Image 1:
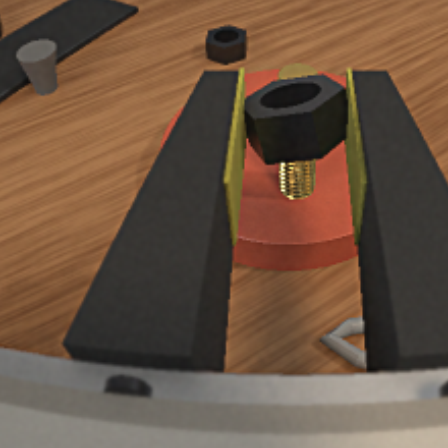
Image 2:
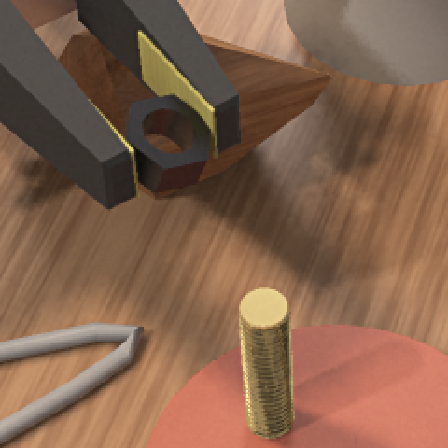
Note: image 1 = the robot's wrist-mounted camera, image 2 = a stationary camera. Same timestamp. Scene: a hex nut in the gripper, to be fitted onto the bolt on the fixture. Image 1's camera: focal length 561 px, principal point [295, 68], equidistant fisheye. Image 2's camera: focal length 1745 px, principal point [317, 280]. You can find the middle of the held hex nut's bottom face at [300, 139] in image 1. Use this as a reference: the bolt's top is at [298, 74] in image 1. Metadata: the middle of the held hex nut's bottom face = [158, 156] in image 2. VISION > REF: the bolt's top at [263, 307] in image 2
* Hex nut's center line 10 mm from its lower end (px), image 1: [290, 95]
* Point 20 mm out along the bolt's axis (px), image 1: [298, 11]
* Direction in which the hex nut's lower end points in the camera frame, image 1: [0.21, 0.93, 0.31]
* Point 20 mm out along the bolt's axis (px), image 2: [260, 250]
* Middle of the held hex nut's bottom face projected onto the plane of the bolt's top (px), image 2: [162, 193]
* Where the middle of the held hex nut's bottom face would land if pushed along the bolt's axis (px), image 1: [300, 183]

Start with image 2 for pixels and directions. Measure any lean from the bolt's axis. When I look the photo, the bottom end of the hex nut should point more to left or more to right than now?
right

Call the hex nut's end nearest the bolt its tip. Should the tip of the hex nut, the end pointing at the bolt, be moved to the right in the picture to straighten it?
Yes

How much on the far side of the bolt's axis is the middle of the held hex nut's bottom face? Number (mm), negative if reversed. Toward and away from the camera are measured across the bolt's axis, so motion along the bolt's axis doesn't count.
37.0

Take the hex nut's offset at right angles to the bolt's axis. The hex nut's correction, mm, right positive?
21.1 mm

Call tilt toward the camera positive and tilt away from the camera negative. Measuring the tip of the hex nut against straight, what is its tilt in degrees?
-7°
